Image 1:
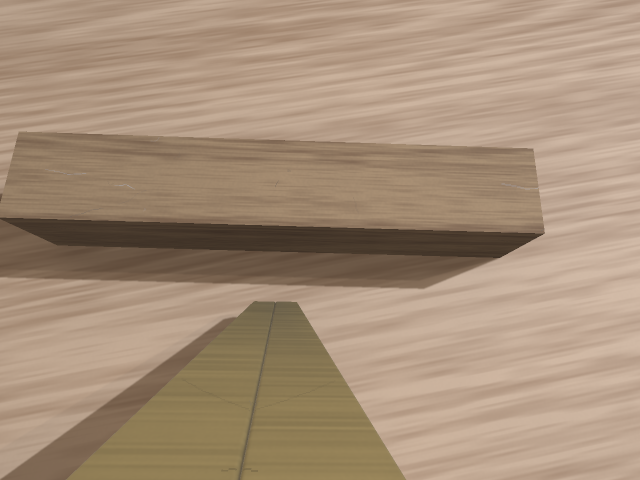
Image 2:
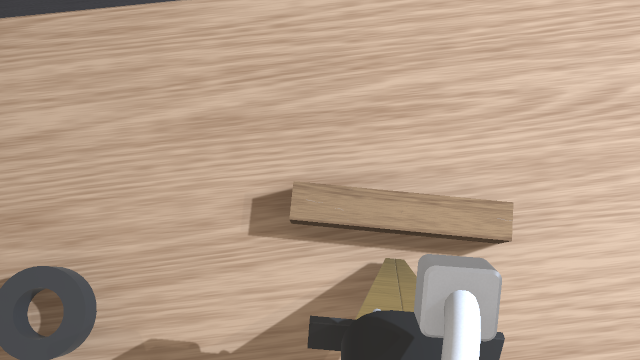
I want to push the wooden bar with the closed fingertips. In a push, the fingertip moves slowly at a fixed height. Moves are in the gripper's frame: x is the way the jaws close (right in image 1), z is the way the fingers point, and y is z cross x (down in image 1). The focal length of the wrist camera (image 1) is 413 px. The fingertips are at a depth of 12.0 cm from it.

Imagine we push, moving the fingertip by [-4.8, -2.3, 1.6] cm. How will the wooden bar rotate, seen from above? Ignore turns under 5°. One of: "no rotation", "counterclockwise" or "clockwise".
clockwise
